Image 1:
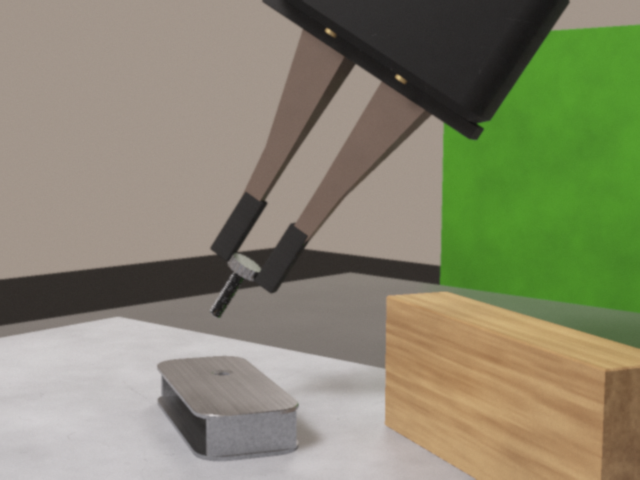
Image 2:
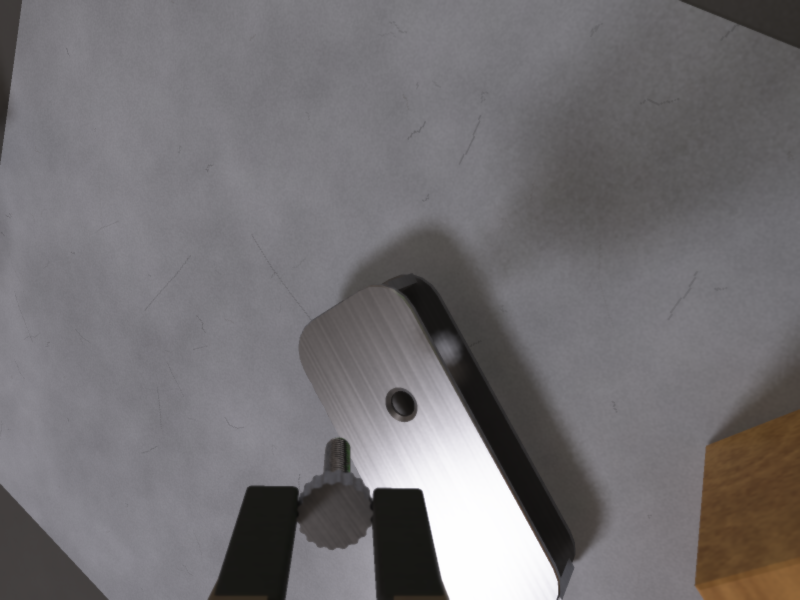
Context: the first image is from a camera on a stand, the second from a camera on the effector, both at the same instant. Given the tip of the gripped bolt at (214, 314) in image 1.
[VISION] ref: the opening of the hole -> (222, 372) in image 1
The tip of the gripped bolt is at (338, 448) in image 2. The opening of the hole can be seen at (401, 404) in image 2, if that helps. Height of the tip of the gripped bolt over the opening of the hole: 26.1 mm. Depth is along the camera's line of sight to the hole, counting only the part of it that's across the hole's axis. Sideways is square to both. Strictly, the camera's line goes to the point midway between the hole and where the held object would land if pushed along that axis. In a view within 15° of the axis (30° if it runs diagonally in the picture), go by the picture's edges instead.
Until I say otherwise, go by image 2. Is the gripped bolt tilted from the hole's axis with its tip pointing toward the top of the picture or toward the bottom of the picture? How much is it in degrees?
Up, 21 degrees
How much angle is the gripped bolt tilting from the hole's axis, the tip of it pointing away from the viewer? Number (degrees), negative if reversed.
26
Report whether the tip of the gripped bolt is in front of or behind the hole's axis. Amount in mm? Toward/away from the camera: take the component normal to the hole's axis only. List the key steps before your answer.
Image 2: tip at (338, 448), hole at (401, 404)
Image 1: tip at (214, 314), hole at (222, 372)
Let g be the gap along the axis, d the offset away from image 2's camera, and s the offset downward in image 2
s ≈ -0.6 mm
In image 2 it looks 17.8 mm out along the axis: 0.58 g + 0.81 d = 17.8
In image 1 it looks 25.2 mm out along the axis: 0.97 g - 0.1 d - 0.22 s = 25.2
Solving: g = 26.2 mm, d = 3.2 mm
Answer: Behind, 3.2 mm
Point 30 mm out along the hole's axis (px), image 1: (222, 305)
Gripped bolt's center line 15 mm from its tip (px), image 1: (232, 286)
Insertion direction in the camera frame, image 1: [-0.01, 0.99, 0.11]
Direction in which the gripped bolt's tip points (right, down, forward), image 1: [-0.53, 0.82, 0.22]
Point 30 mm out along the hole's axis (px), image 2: (338, 451)
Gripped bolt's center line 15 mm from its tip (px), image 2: (336, 481)
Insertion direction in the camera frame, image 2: [0.47, -0.20, 0.86]
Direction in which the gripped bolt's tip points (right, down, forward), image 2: [-0.08, -0.22, 0.97]
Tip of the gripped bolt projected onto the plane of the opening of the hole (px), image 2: (391, 408)
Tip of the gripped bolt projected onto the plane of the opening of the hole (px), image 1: (214, 373)
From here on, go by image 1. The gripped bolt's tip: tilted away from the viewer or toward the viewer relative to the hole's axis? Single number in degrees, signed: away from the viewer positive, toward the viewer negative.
12
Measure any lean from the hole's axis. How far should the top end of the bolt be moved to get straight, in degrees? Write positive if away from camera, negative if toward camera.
+12°
